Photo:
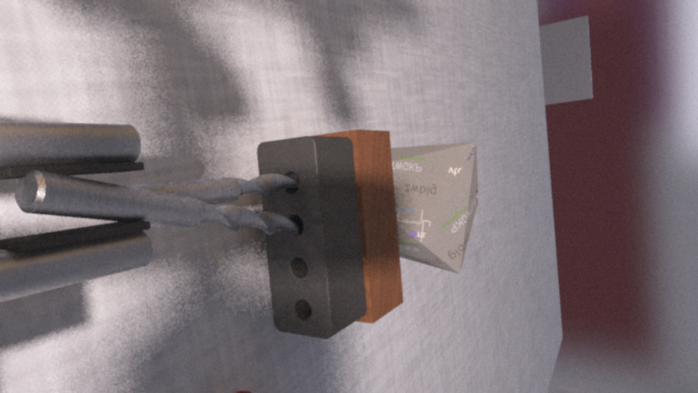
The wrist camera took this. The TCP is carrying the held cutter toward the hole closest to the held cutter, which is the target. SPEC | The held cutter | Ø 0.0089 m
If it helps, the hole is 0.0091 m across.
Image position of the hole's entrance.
[294, 225]
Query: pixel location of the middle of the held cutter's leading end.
[291, 226]
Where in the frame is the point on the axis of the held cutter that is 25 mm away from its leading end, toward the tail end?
[256, 221]
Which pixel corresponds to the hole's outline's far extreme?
[286, 227]
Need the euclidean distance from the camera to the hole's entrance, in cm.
18.8 cm
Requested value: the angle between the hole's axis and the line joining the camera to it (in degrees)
41
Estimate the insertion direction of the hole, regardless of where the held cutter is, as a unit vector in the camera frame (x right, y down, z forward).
[0.54, -0.10, 0.84]
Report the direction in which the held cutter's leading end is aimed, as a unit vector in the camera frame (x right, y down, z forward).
[0.39, 0.13, 0.91]
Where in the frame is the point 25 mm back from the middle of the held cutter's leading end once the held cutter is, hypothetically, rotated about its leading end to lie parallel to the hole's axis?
[247, 237]
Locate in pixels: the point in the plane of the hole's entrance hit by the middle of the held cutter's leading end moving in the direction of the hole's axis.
[294, 225]
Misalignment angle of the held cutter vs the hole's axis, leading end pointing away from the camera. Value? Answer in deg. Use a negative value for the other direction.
12
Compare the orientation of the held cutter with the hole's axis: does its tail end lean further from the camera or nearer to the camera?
Nearer
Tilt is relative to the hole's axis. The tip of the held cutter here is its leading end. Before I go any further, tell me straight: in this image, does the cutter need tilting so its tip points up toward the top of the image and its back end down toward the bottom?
Yes
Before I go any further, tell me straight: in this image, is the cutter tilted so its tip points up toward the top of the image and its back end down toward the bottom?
No
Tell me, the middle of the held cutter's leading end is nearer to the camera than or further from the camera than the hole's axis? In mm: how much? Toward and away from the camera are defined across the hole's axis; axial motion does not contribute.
0.0 mm
